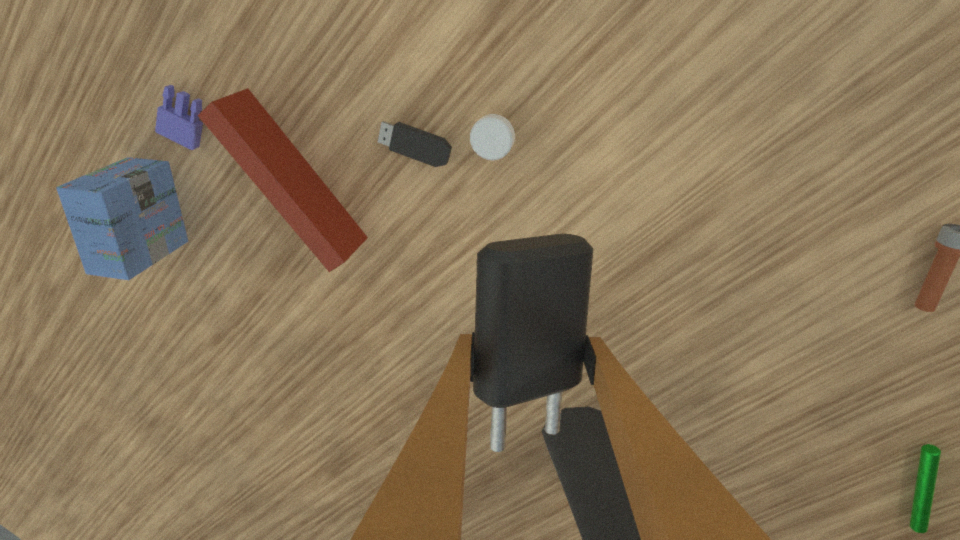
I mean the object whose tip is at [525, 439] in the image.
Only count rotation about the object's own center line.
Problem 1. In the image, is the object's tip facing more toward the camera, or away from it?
away
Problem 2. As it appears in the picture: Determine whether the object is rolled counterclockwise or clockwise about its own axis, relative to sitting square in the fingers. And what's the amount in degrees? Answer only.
counterclockwise, 31°
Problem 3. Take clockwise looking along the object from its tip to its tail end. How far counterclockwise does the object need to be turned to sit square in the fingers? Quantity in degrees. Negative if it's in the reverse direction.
+31
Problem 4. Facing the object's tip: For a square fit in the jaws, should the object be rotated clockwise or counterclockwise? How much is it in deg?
counterclockwise, 31°
